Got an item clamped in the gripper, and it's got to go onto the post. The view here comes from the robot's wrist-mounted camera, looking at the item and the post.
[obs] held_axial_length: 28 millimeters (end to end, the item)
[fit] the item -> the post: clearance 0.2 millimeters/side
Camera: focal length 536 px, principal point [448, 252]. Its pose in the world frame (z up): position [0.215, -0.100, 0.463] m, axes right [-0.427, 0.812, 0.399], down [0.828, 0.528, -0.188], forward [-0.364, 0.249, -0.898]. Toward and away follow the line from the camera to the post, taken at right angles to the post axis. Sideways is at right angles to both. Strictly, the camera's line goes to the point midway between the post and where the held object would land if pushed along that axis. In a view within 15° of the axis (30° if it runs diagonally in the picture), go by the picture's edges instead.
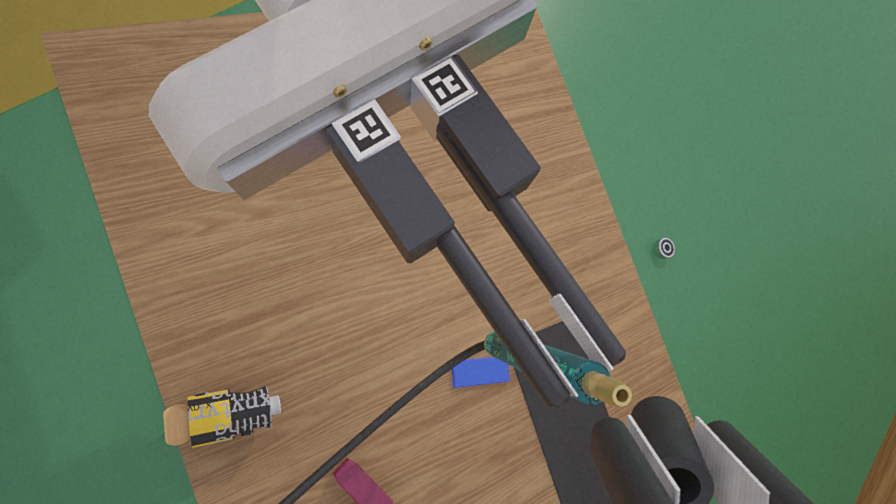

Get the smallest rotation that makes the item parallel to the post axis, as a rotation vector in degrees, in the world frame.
[-14, -24, 1]

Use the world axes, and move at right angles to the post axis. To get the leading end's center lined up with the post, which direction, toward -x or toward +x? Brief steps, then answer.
Move toward the bottom of the picture ≈ -2.3 mm, along [0.97, 0.13, -0.22]
Move further from the camera ≈ 1.5 mm, along [-0.11, 0.99, 0.13]
x: -2.3 × 0.97 + 1.5 × -0.11 = -2.4 mm
Answer: -x

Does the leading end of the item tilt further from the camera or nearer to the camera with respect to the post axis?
Further

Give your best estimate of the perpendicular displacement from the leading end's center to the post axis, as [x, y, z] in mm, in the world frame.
[-2.3, 1.2, 0.7]

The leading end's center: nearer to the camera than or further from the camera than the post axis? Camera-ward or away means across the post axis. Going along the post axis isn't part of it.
Nearer

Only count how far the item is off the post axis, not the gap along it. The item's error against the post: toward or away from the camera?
Toward

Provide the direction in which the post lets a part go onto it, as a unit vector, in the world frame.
[-0.23, 0.10, -0.97]

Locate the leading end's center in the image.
[657, 419]

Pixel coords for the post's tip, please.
[622, 395]

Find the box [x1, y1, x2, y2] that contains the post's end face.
[612, 385, 631, 406]

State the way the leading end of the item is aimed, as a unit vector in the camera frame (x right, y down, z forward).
[0.22, -0.19, 0.96]

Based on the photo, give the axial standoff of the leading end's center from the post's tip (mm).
21.2 mm

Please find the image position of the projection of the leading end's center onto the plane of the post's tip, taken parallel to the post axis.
[615, 401]
